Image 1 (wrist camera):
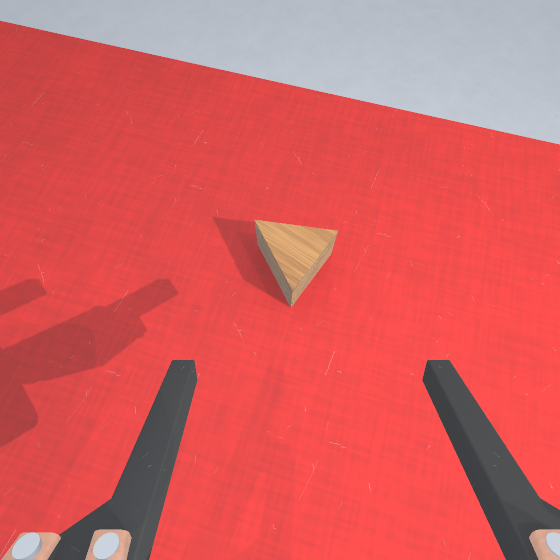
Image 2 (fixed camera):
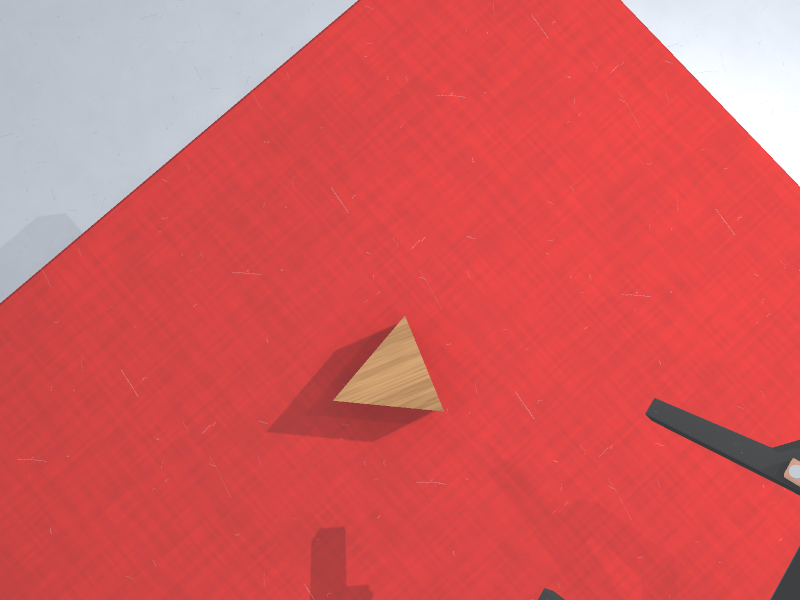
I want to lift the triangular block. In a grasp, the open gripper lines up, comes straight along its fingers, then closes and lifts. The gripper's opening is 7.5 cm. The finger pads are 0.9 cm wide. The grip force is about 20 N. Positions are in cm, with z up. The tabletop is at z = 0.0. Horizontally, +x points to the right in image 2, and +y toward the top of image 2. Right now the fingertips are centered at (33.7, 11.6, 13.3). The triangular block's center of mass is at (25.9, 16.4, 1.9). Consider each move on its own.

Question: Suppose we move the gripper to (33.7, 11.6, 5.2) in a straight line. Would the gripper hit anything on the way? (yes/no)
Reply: no

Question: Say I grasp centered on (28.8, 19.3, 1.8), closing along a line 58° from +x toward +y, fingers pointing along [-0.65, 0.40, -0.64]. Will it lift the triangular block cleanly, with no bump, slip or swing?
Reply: No.

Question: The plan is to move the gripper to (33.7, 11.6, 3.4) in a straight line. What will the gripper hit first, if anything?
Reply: Nothing
